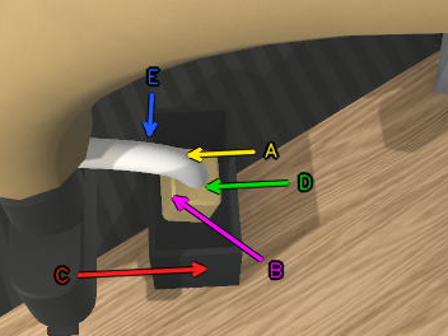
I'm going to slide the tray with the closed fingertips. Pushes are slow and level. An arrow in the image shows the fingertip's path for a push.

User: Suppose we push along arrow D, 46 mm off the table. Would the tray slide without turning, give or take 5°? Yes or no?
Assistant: Yes

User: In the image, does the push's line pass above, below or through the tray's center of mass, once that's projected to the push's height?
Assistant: Through it

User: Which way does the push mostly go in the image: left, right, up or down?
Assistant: left

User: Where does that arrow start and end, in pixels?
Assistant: From [287, 182] to [208, 186]
